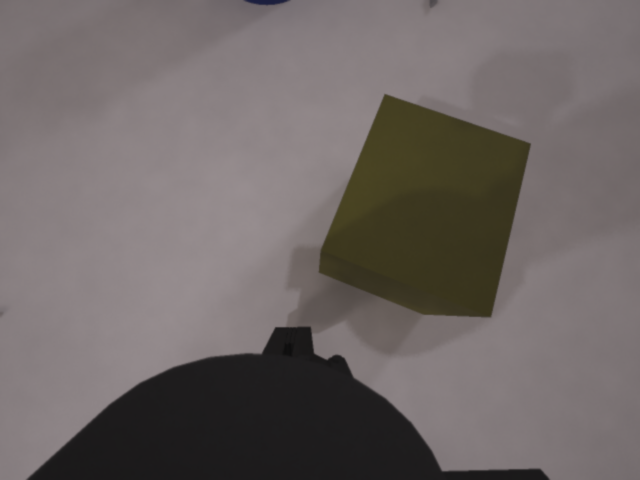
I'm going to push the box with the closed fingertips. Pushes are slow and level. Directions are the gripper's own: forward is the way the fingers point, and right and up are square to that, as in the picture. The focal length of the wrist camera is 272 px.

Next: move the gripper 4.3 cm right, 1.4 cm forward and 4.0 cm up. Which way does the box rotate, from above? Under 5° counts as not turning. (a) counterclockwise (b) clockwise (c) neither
c
